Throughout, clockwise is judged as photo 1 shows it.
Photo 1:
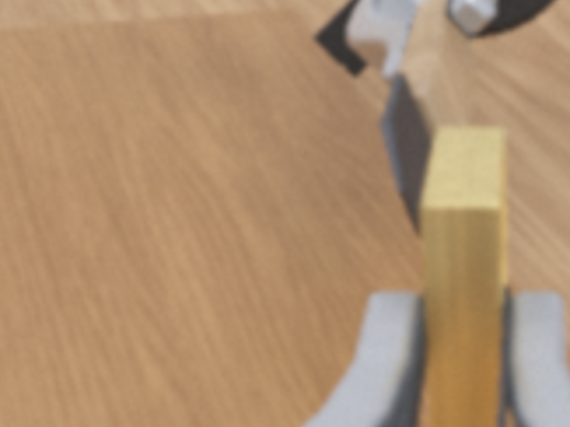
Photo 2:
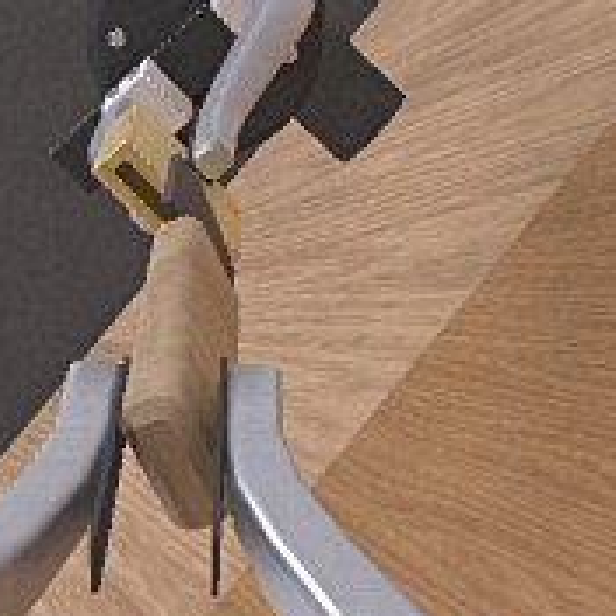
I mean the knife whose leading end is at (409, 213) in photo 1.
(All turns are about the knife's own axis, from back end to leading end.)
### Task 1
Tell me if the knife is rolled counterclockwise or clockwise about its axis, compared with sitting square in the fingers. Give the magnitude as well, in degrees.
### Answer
Clockwise, 24.4 deg
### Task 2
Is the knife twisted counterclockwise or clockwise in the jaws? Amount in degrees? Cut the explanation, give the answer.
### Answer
Clockwise, 24.4 deg
